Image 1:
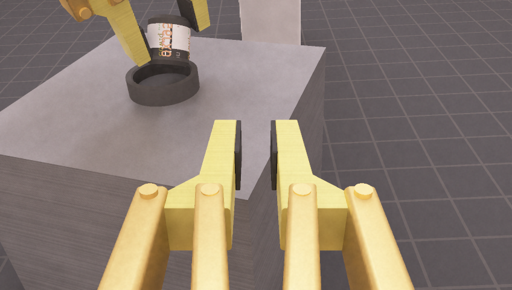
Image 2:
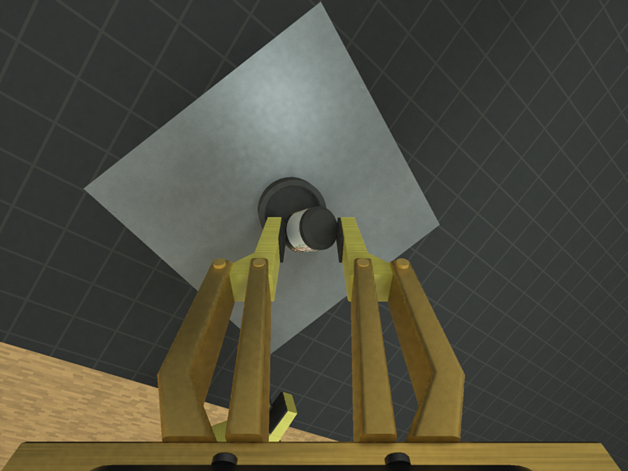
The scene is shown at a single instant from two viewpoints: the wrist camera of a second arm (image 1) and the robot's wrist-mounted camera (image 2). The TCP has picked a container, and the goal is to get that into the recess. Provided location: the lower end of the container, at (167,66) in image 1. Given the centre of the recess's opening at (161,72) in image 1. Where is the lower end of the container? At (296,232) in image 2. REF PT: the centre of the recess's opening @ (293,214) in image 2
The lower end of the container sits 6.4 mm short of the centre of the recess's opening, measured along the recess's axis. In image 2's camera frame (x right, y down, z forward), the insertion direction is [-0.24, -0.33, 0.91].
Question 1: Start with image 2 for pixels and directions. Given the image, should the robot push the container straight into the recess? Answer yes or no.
No. Tilt the container's tail end 23 degrees left and 22 degrees down in the image, pivoting on its leading end. Move the container 8.6 mm up in the image. Then slide it straight in.
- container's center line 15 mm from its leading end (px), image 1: (168,36)
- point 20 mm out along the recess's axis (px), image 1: (155,36)
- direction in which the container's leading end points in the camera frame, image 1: [-0.05, 1.00, 0.05]
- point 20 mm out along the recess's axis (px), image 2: (301,225)
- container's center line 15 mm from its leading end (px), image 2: (312,229)
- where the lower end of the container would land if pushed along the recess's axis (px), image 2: (294,228)
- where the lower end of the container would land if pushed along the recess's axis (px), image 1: (169,77)

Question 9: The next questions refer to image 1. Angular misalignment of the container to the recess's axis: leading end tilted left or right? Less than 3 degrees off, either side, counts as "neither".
left
